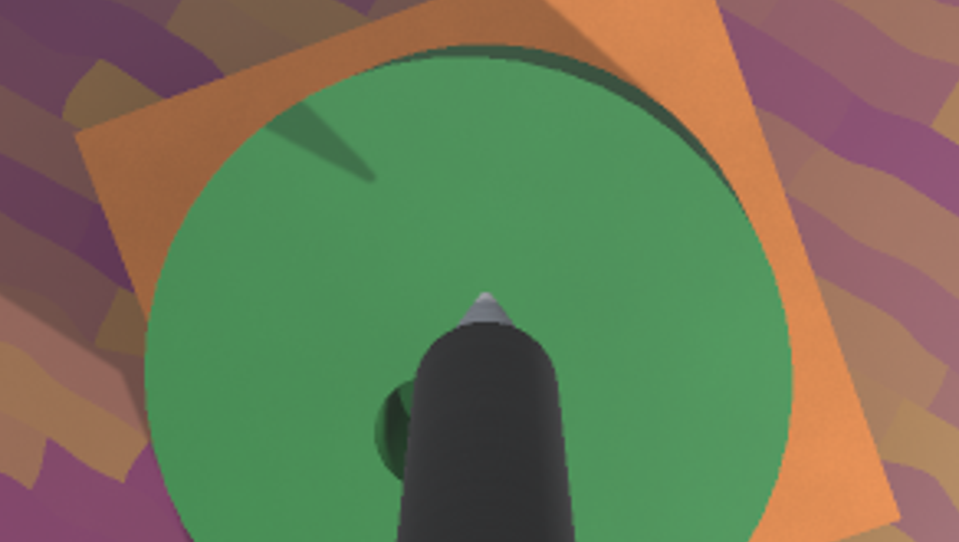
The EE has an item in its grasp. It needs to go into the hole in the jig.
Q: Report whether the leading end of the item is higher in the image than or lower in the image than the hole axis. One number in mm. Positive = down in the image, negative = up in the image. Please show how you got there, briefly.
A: Leading end at [486, 297], hole at [432, 433]
Gap along the axis ≈ 19.6 mm
Pushed straight in, it lands at [494, 276]
Its miss has a component of 158.5 px up in the image
Scale that way ≈ 6.18 px/mm
Offset = 158.5 / 6.18 = 25.6 mm
Answer: -25.6
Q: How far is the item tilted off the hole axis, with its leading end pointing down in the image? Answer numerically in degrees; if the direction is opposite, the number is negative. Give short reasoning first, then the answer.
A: Leading end at [486, 297]
50 mm back along its center line: [486, 412]
If it were straight, that would be at [457, 367]
The difference has a component of 44.7 px down in the image
At about 8.0 px/mm, that's 44.7 / 8.0 = 5.6 mm
Its back end leans asin(5.6 / 50) = 6° that way, so its leading end points up in the image
Answer: -6
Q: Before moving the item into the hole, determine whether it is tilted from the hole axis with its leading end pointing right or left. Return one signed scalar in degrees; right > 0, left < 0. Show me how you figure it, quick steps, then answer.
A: Leading end at [486, 297]
50 mm back along its center line: [486, 412]
If it were straight, that would be at [457, 367]
The difference has a component of 28.0 px right
At about 8.13 px/mm, that's 28.0 / 8.13 = 3.4 mm
Its back end leans asin(3.4 / 50) = 4° that way, so its leading end points left
Answer: -4
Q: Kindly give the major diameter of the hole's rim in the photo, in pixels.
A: 118 px
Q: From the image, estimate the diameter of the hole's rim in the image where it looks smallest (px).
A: 114 px
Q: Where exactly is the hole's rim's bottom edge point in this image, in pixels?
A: [433, 491]
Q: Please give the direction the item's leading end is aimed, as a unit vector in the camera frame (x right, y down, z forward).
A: [0.00, -0.22, 0.97]
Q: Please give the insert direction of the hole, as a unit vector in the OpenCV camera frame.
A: [0.07, -0.11, 0.99]
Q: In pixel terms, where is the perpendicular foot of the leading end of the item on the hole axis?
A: [420, 465]
